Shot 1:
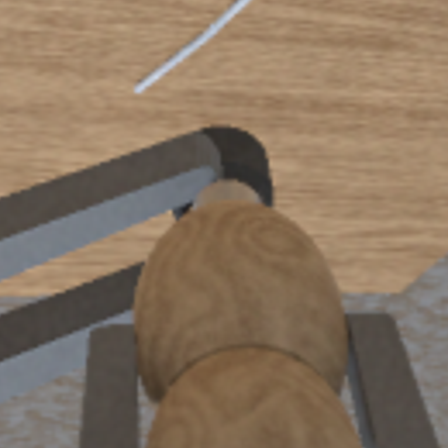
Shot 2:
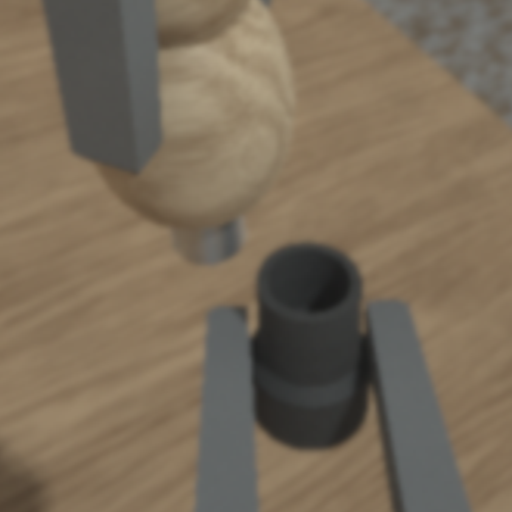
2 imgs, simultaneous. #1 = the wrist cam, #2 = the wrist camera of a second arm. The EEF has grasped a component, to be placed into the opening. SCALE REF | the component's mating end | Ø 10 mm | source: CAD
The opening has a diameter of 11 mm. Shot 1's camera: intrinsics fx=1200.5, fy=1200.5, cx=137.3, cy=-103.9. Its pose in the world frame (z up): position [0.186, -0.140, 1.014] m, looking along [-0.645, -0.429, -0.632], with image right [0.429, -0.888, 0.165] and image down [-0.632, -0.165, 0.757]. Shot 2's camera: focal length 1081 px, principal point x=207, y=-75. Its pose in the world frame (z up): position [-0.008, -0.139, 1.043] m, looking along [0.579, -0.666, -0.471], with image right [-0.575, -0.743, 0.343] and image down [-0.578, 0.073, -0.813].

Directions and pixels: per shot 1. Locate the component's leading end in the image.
x=226, y=207
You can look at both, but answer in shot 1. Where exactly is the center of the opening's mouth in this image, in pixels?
x=230, y=264
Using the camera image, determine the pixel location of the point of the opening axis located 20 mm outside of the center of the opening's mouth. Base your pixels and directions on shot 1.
x=243, y=374
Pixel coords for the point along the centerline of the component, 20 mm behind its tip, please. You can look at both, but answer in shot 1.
x=236, y=307
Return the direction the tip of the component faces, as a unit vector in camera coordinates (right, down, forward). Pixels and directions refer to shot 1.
[0.00, -0.41, 0.91]
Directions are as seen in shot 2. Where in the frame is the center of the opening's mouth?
x=309, y=280
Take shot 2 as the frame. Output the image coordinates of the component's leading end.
x=209, y=239
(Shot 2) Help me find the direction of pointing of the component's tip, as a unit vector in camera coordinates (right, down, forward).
[0.13, 0.89, 0.44]
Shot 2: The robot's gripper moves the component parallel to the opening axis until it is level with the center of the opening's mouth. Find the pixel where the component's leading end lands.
x=210, y=253
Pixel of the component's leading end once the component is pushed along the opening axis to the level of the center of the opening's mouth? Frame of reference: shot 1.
x=225, y=195
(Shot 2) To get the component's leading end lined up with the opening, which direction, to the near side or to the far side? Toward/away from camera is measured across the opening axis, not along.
Near side
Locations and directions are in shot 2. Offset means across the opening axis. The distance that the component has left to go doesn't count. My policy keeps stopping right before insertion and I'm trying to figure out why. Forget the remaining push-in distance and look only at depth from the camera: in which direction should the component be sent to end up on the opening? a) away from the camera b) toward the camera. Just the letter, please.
b
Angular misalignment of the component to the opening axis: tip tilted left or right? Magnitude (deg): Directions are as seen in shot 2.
5 degrees right
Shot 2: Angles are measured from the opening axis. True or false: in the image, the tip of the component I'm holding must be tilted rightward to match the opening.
False
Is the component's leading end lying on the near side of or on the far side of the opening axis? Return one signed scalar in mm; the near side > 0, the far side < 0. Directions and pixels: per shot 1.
14
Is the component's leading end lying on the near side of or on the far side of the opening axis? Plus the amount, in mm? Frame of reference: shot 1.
14 mm to the near side
